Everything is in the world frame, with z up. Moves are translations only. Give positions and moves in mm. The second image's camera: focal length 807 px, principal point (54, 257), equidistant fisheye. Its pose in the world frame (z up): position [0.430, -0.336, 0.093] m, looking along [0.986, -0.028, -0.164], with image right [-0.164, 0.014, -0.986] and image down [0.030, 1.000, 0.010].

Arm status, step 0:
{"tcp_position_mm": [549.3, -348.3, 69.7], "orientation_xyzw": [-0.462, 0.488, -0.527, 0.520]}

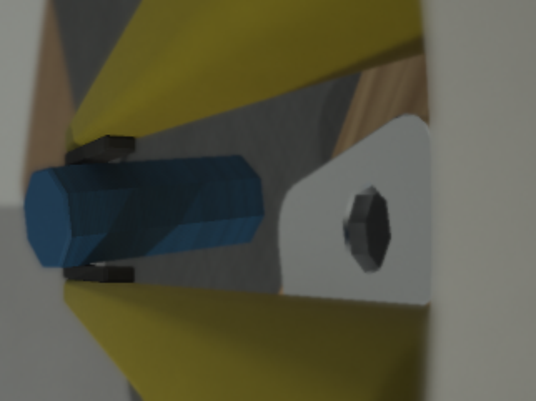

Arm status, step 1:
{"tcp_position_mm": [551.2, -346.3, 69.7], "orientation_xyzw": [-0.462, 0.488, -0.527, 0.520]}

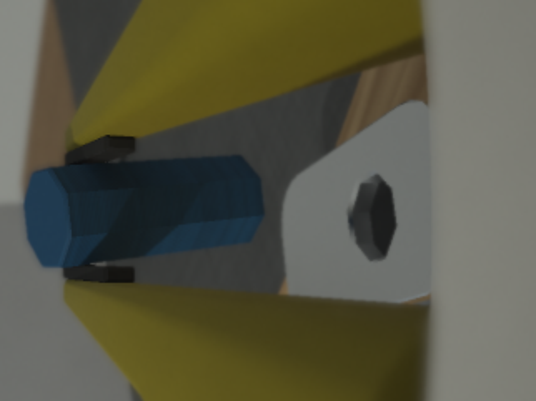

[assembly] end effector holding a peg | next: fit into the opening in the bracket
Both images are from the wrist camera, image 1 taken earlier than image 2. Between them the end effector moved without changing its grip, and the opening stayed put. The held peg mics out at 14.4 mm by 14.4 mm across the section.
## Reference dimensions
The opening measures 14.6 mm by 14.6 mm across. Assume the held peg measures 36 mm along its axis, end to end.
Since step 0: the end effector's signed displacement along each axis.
[1.9, 2.0, 0.0]
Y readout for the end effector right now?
-346.3
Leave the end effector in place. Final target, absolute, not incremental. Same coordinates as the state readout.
[551.2, -346.3, 69.7]
